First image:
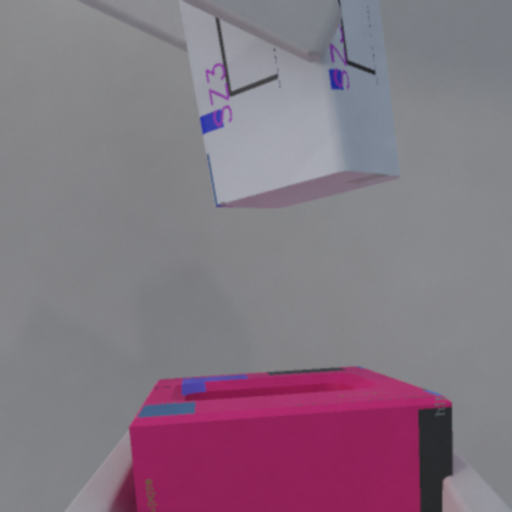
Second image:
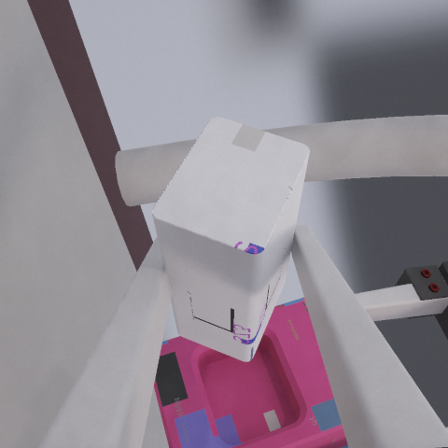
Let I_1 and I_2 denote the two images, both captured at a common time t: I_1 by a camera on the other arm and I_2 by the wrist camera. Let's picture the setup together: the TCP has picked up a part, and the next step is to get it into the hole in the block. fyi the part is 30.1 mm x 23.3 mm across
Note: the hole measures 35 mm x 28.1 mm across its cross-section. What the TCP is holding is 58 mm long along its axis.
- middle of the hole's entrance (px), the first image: (271, 385)
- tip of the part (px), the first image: (308, 192)
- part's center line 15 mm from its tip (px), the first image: (295, 109)
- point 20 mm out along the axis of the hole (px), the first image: (264, 283)
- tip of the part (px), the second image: (233, 304)
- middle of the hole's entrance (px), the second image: (247, 383)
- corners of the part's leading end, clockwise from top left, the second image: (218, 251), (287, 276), (250, 364), (174, 334)
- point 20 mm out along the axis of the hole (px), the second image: (246, 357)
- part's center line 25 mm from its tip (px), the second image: (233, 261)
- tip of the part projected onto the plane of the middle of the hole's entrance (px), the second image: (236, 359)
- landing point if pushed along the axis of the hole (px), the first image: (317, 381)
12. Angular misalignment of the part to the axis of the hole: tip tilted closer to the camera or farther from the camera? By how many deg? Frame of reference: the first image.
1.0° farther
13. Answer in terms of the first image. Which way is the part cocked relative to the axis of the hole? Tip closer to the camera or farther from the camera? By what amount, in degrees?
1.0° farther
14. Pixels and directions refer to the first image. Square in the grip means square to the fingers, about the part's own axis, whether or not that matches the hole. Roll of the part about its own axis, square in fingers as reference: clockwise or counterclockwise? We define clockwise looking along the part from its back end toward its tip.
clockwise
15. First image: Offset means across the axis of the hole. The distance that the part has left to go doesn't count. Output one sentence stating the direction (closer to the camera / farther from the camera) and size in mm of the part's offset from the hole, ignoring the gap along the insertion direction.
The part is 1.8 mm farther from the camera.
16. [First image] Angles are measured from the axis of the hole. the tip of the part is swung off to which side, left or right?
right
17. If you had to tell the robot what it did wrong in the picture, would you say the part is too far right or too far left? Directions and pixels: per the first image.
I'd say it's too far right.
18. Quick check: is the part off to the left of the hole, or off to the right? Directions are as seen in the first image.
It's off to the right.
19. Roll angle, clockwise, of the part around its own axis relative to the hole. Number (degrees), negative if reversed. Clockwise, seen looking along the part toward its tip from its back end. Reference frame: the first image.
+41.6
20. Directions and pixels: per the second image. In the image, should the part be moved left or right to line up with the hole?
Right
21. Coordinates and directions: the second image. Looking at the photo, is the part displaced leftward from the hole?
Yes
